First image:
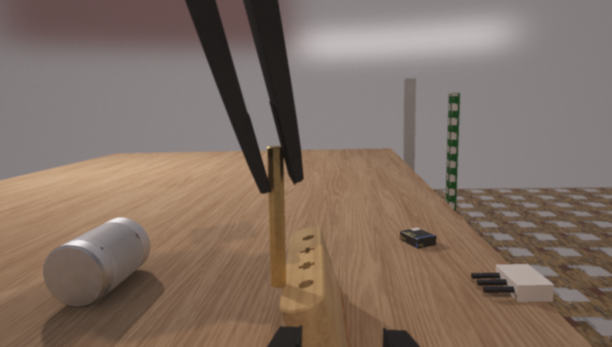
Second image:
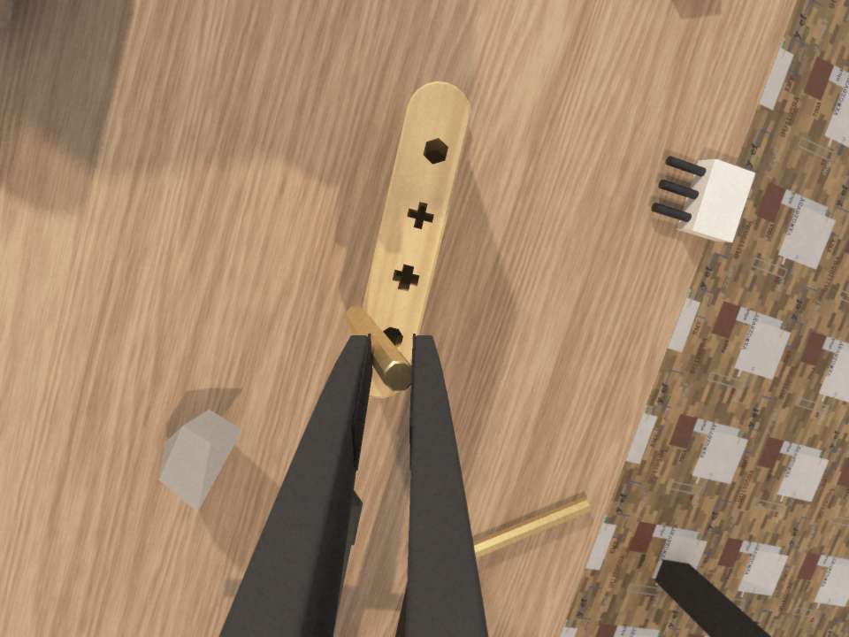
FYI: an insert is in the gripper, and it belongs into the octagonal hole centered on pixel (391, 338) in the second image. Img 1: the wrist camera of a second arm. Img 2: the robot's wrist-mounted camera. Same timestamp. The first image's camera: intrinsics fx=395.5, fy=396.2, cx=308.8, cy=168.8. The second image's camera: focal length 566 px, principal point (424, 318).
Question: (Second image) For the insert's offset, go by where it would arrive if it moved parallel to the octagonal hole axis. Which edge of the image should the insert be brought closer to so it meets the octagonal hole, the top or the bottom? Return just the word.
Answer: bottom

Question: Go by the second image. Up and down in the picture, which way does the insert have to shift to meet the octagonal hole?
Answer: Down

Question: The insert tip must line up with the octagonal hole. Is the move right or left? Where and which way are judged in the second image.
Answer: right

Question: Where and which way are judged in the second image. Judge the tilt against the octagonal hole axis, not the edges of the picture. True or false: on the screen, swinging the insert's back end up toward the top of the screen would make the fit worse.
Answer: False

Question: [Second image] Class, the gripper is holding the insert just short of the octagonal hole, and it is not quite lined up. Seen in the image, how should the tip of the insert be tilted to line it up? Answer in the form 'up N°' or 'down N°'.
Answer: down 4°

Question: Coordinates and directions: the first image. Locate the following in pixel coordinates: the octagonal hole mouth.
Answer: (305, 284)

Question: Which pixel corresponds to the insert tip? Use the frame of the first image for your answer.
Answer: (278, 284)

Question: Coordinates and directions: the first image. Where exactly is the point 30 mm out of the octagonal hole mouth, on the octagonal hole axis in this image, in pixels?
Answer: (289, 231)

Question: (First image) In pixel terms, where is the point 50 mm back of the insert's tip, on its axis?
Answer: (276, 195)

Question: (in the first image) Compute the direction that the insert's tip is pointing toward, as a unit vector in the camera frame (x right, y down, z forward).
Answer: [0.01, 0.98, 0.17]

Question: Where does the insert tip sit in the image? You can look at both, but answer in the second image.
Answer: (355, 316)

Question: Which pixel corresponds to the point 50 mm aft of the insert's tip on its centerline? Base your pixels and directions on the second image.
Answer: (380, 350)

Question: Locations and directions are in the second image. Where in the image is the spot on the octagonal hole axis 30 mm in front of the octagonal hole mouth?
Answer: (386, 354)

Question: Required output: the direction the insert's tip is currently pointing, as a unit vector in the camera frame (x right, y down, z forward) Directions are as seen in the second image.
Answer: [-0.26, -0.21, 0.94]

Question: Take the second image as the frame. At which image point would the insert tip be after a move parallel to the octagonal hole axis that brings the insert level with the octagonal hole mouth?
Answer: (356, 316)

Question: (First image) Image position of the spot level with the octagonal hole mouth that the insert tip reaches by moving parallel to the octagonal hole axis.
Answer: (279, 286)
